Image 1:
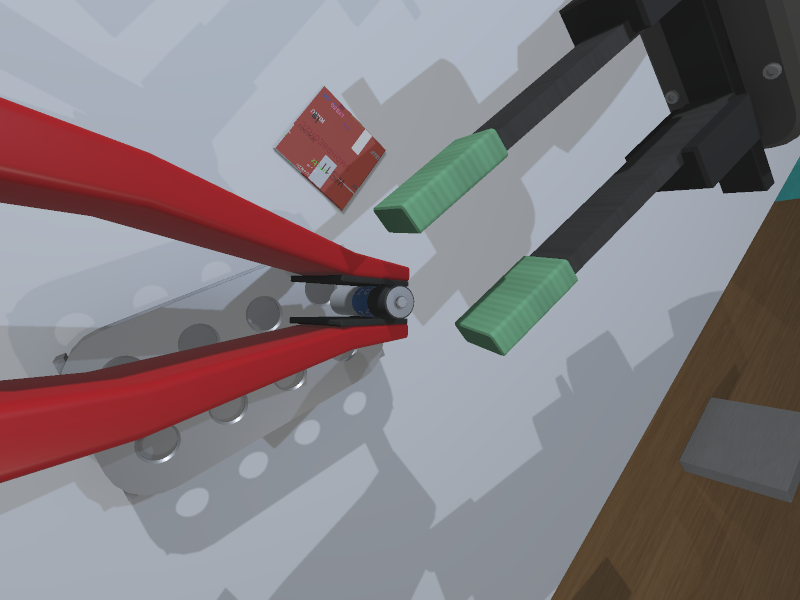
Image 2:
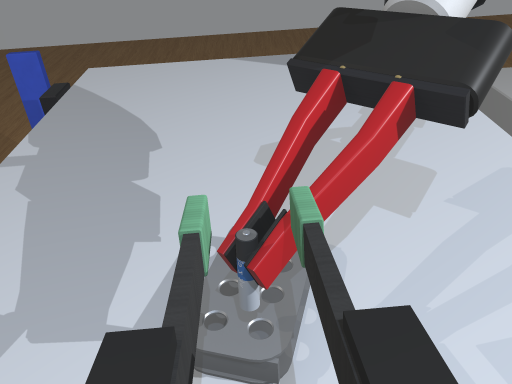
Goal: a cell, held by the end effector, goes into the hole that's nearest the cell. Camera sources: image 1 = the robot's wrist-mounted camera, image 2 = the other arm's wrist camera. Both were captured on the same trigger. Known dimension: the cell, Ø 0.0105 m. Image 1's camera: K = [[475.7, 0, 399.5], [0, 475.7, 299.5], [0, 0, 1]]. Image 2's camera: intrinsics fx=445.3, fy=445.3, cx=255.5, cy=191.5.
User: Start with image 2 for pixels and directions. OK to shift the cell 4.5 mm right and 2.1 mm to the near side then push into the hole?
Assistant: Yes. It's already straight, so go ahead.
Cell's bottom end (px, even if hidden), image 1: (342, 301)
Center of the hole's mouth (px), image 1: (321, 289)
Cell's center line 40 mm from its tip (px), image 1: (393, 301)
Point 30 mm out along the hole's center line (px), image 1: (355, 288)
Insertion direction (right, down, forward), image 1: [-0.54, -0.01, 0.84]
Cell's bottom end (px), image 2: (249, 304)
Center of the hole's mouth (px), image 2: (260, 328)
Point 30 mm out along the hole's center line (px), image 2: (257, 286)
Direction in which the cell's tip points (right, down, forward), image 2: [0.03, 0.86, 0.51]
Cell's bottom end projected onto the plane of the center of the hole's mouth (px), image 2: (251, 326)
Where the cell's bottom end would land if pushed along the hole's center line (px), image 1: (324, 300)
